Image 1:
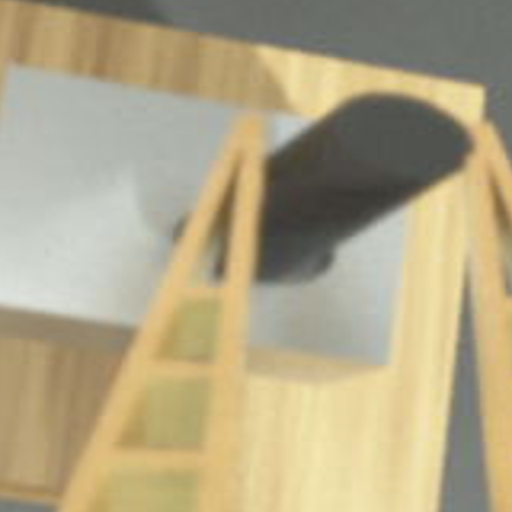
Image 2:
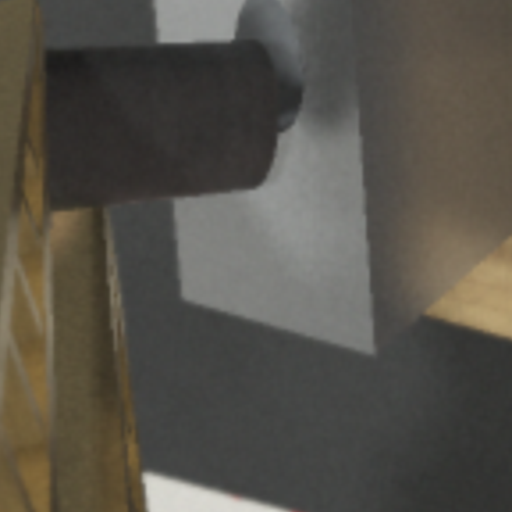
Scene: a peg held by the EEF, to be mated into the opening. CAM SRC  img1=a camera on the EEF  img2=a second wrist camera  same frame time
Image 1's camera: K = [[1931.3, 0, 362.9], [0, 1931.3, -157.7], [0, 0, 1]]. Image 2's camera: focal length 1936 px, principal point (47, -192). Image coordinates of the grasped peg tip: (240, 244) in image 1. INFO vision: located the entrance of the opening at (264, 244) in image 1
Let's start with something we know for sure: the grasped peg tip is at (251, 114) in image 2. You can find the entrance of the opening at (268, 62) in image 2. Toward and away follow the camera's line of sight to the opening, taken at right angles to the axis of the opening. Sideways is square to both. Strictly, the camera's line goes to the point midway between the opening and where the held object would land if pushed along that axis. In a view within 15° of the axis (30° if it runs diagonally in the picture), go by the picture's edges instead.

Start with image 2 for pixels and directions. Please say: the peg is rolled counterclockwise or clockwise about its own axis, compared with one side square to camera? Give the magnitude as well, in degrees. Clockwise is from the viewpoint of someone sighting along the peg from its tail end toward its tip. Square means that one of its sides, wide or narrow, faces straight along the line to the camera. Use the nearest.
11° clockwise

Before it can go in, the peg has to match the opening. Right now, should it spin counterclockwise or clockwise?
clockwise

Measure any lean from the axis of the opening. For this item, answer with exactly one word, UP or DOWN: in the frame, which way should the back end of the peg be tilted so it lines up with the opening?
DOWN

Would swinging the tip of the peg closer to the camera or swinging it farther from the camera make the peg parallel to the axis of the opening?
Farther

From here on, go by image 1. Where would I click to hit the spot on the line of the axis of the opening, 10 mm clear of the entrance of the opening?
(283, 231)

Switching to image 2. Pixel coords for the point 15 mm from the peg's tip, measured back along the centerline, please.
(127, 124)

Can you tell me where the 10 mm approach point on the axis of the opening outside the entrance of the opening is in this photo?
(207, 100)

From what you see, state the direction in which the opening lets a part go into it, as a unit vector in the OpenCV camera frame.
[0.64, -0.24, 0.73]

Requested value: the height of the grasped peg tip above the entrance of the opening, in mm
5.0

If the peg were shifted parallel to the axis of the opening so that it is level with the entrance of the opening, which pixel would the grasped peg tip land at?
(281, 95)

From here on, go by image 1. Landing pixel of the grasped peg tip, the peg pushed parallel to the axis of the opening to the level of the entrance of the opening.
(232, 251)

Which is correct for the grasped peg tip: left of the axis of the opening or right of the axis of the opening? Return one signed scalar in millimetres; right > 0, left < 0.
-3.2

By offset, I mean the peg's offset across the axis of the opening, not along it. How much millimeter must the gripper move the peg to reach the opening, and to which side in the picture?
3.2 mm to the right
